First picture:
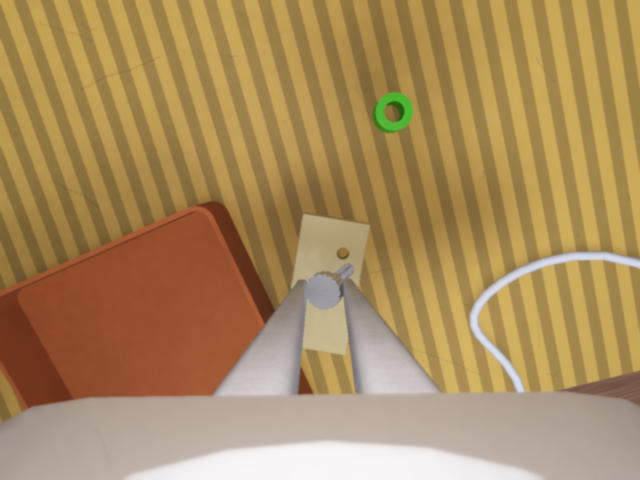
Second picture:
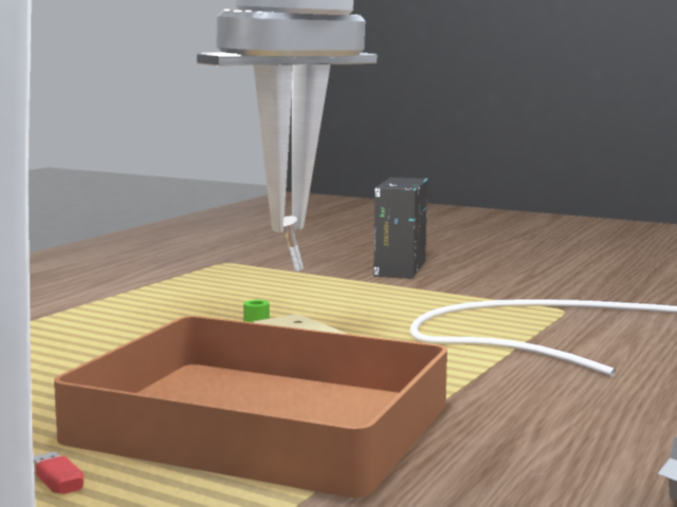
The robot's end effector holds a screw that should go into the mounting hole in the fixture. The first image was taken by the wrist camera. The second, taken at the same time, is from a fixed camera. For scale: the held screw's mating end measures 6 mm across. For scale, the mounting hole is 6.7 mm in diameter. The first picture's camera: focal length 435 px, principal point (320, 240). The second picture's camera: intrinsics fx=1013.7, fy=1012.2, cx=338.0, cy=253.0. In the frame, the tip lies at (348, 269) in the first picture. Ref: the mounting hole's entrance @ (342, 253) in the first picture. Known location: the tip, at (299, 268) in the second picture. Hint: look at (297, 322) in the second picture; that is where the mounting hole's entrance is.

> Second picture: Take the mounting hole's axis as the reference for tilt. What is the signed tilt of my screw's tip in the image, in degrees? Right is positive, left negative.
13°

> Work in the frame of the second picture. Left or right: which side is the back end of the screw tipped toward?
Left

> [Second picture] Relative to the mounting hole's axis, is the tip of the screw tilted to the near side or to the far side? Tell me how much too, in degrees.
far side, 14°

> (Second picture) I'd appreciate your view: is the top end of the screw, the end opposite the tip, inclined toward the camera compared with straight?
Yes

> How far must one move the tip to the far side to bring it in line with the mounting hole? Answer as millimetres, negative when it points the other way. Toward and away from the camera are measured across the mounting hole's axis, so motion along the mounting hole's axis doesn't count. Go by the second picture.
-0.4
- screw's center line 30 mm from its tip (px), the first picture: (327, 287)
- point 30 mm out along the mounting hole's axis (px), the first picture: (345, 265)
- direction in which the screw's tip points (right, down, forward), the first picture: [0.34, -0.18, 0.92]
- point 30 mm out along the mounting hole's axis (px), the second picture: (297, 278)
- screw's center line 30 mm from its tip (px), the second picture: (288, 229)
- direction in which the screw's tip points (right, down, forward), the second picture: [0.21, 0.87, 0.44]
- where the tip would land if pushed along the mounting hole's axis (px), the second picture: (299, 321)
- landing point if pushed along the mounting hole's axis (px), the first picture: (344, 254)

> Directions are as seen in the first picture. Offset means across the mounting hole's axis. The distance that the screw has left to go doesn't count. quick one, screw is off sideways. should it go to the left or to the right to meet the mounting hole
to the left

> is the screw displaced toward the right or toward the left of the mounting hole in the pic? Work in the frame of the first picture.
toward the right
